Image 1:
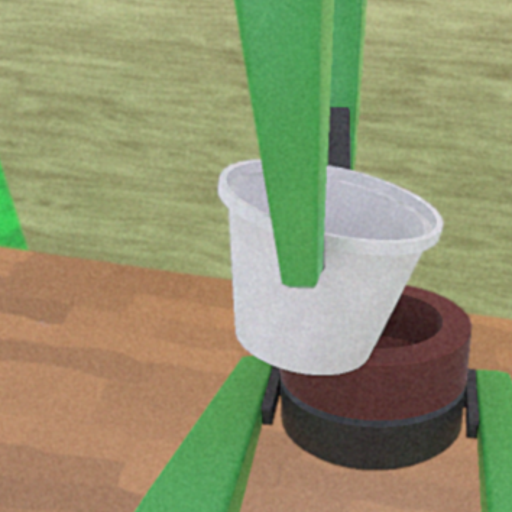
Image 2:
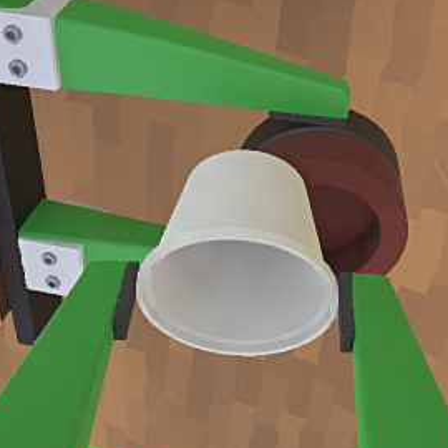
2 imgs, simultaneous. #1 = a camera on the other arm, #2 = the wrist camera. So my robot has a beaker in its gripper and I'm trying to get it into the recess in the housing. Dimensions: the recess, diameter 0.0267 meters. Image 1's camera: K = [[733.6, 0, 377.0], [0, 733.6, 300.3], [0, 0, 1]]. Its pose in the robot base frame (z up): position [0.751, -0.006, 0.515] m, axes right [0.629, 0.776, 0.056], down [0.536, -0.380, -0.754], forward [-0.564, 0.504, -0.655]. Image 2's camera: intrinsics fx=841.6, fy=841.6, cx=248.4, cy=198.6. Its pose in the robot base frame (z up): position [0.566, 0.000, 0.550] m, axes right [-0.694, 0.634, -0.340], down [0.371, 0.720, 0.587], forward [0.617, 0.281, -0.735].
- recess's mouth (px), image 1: x=376, y=317
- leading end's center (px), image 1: x=303, y=337
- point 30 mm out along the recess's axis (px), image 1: x=382, y=168
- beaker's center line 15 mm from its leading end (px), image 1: x=319, y=261
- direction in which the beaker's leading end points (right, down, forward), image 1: [-0.23, 0.88, 0.41]
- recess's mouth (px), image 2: x=318, y=235
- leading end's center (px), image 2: x=246, y=192
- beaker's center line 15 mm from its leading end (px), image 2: x=241, y=250
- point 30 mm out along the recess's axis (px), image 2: x=320, y=337
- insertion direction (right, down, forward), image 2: [0.05, -0.60, 0.80]
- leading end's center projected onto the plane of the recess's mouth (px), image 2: x=246, y=185
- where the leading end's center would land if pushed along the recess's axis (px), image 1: x=303, y=349
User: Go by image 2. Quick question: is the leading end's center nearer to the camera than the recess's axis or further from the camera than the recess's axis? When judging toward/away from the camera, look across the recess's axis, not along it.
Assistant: nearer
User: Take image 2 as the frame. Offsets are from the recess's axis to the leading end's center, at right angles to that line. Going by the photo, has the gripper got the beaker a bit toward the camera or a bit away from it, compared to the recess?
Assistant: A bit toward the camera, 12.5 mm.
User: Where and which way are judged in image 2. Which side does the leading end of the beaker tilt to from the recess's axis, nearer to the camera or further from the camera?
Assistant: nearer
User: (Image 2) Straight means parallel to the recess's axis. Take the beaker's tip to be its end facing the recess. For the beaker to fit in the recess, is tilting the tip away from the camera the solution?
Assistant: Yes
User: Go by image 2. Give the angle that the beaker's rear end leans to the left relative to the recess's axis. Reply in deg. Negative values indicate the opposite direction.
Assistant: 1
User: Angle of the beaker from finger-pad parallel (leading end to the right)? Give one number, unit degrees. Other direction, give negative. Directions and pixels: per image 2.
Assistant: 0
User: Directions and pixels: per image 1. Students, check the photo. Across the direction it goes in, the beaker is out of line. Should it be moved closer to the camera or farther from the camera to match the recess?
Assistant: Farther
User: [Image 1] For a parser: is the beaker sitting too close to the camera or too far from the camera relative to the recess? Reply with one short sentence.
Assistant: It is too close to the camera.
